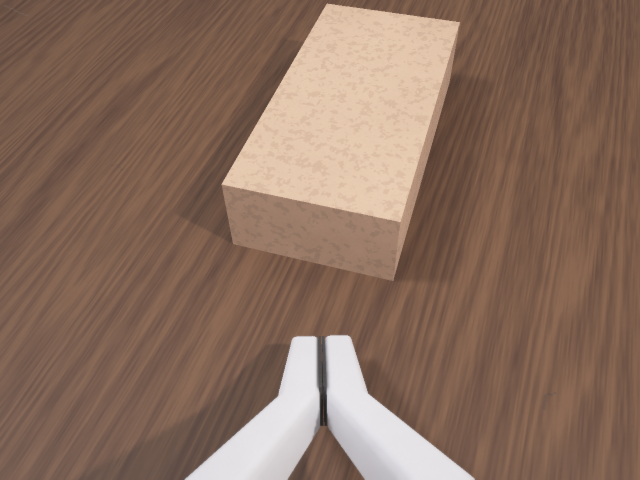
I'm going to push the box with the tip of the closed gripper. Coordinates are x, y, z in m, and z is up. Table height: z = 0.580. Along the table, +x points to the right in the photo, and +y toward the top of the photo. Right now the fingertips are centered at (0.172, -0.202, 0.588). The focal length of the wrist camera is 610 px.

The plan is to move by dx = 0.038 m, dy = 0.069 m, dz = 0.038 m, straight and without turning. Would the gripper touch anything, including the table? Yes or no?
Yes

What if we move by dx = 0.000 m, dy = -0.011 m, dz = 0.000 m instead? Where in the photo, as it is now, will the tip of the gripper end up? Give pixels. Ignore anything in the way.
(321, 393)

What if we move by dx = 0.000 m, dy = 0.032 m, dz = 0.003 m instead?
(323, 252)

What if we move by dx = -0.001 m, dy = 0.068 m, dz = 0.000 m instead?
(318, 172)

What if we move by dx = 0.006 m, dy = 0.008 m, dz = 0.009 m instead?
(345, 310)

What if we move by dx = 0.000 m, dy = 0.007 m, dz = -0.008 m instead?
(322, 344)
